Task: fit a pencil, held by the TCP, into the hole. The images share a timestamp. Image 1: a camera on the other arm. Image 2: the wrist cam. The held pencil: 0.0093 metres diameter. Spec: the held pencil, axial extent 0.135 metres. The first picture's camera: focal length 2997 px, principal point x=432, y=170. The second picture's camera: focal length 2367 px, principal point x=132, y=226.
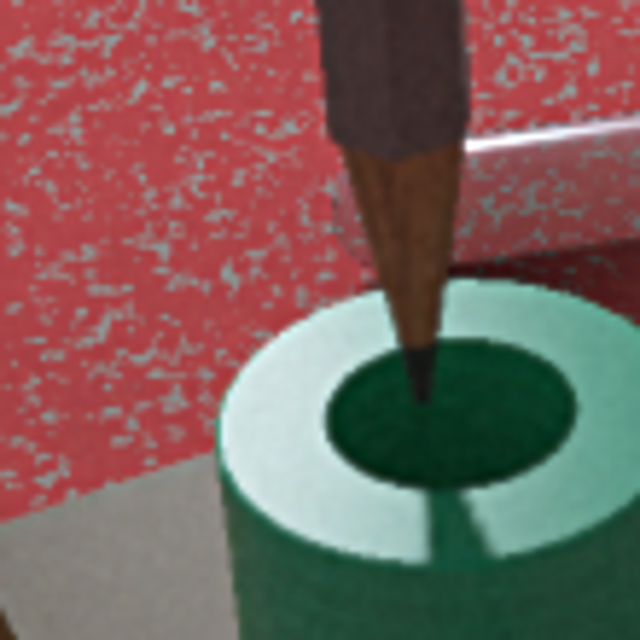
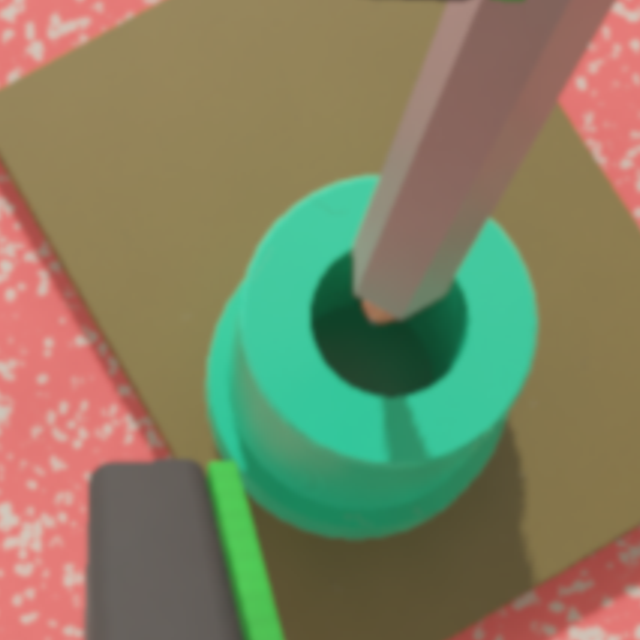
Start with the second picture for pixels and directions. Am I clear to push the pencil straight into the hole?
Yes. It's lined up and straight, so guide it straight in.
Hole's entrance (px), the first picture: x=450, y=411
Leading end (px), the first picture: x=422, y=400
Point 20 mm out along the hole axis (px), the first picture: x=429, y=138
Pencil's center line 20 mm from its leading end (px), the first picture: x=401, y=123
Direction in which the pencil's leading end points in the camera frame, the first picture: [0.06, 0.84, 0.53]
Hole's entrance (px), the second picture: x=389, y=318
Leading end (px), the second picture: x=374, y=319
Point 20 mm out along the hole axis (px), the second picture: x=414, y=269
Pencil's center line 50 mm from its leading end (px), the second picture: x=444, y=175
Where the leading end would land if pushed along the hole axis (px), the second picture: x=373, y=322
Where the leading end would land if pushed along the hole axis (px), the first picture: x=424, y=415

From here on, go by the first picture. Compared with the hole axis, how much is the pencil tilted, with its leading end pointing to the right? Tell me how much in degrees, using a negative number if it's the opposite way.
0
